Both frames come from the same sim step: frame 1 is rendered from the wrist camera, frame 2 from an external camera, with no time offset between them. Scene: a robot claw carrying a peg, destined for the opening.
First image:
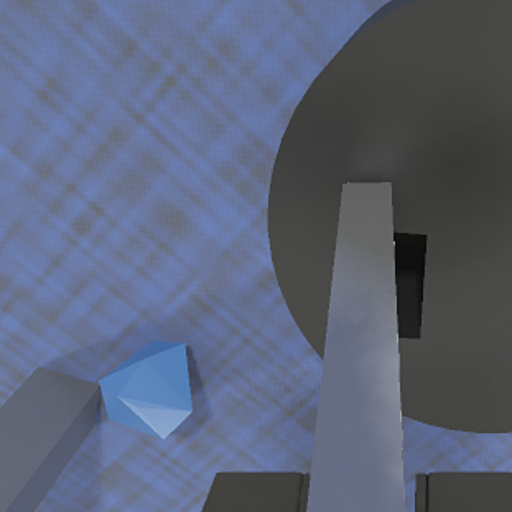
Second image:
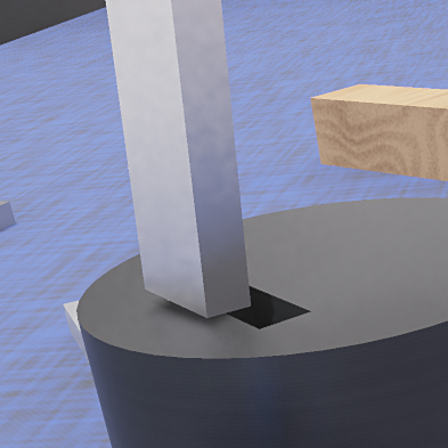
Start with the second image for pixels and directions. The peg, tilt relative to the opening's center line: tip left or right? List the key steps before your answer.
Tip at (196, 297)
30 mm back along its center line: (175, 119)
If it were straight, that would be at (158, 120)
The difference has a component of 17.6 px right
At about 6.36 px/mm, that's 17.6 / 6.36 = 2.8 mm
Its back end leans asin(2.8 / 30) = 5° that way, so its tip points left
Answer: left
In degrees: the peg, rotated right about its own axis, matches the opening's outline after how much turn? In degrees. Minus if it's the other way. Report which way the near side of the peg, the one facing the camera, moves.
-5
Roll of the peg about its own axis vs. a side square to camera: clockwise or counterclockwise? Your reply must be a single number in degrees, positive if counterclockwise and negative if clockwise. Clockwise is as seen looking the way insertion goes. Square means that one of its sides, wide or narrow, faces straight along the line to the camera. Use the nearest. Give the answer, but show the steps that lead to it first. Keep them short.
Across its tip, its midline runs from (175, 303) to (218, 291)
Square to the camera, that would run from (171, 299) to (221, 295)
So it's rolled about 29° counterclockwise
Answer: 29
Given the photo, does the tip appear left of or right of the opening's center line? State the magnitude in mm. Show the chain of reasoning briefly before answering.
Tip at (196, 297), opening at (253, 306)
Gap along the axis ≈ 1.0 mm
Pushed straight in, it lands at (198, 303)
Its miss has a component of 53.6 px left
Scale that way ≈ 5.99 px/mm
Offset = 53.6 / 5.99 = 8.9 mm
Answer: left, 8.9 mm
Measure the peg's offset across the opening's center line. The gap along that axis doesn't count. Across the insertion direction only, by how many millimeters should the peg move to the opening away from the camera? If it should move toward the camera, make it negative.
-7.0 mm
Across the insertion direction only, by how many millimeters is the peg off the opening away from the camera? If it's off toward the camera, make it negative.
+7.0 mm
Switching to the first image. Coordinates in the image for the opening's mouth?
(398, 287)
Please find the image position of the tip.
(370, 238)
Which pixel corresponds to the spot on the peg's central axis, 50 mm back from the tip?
(367, 401)
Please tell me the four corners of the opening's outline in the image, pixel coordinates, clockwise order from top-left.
(374, 230), (427, 234), (420, 339), (371, 336)
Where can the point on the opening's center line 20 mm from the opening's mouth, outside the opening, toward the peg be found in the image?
(391, 337)
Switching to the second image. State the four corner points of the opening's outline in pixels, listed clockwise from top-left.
(198, 300), (247, 285), (311, 311), (259, 329)
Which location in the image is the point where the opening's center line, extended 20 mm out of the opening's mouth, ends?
(230, 188)
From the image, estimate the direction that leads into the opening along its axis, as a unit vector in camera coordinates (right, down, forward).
[0.11, 0.89, 0.44]
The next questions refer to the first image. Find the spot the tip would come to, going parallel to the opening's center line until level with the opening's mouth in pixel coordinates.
(371, 236)
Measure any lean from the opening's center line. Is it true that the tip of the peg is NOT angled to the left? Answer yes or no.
no
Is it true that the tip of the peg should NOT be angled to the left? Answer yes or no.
yes
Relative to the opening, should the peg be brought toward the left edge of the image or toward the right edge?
It should be brought toward the right edge.
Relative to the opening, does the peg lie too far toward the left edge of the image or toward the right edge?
It lies too far toward the left edge.
